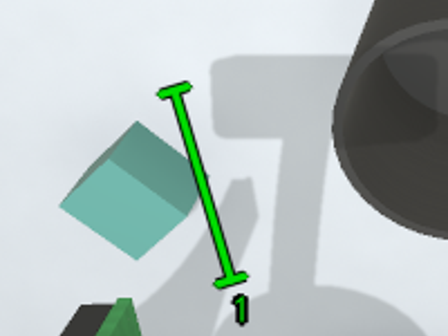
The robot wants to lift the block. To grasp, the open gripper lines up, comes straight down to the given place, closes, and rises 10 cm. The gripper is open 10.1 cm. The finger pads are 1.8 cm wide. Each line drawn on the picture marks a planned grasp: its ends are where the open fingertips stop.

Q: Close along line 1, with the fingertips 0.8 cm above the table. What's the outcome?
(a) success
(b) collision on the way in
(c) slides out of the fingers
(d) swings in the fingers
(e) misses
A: c
